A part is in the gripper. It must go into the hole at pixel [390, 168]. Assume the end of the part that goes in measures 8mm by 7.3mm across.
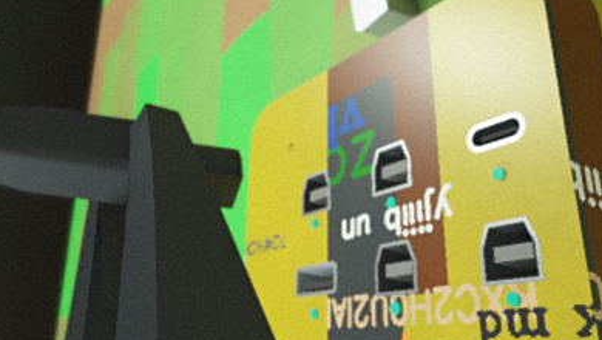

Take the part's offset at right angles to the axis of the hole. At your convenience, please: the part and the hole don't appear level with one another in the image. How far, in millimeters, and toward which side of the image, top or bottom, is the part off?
Toward the bottom, 8 mm
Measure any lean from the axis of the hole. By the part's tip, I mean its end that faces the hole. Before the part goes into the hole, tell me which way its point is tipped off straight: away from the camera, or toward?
Toward
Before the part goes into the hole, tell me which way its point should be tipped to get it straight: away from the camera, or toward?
Away
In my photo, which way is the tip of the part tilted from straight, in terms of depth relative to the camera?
Toward the camera
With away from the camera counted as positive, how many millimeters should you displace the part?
7 mm
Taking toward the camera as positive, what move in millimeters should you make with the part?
-7 mm
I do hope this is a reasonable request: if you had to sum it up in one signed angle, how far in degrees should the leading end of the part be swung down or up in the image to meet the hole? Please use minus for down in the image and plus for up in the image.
-7°
